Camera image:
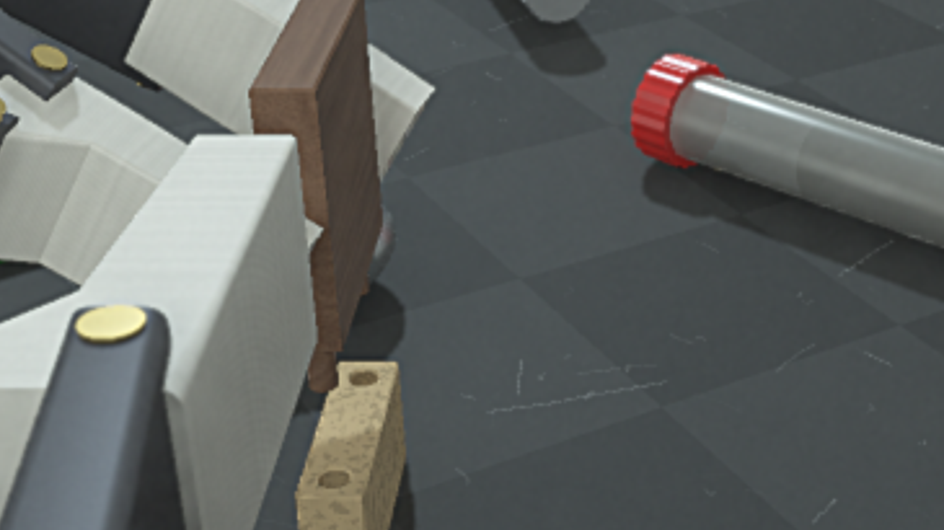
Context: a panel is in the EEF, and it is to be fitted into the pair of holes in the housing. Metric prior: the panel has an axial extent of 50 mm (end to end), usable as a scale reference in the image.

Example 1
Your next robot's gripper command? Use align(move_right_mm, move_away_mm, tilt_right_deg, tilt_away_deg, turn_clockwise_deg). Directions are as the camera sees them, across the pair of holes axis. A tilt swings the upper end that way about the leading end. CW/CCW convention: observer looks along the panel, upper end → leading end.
align(-0.1, 0.0, 0, 0, 0)
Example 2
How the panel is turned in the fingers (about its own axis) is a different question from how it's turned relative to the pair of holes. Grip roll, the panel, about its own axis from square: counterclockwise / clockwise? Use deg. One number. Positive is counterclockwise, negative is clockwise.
11
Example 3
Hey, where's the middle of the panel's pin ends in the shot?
(341, 338)
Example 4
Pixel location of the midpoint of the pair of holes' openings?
(349, 424)
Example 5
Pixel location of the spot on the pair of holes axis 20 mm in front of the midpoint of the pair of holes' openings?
(338, 316)
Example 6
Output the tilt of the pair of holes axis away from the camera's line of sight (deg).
56°
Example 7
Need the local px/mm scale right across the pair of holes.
6.4
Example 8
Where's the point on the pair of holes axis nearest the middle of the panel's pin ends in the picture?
(340, 338)
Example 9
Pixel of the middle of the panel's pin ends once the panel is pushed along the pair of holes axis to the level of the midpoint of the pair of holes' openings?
(350, 424)
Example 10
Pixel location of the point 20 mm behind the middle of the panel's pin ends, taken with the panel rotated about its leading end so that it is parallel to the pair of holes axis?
(329, 223)
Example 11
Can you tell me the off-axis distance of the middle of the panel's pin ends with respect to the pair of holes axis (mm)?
0 mm
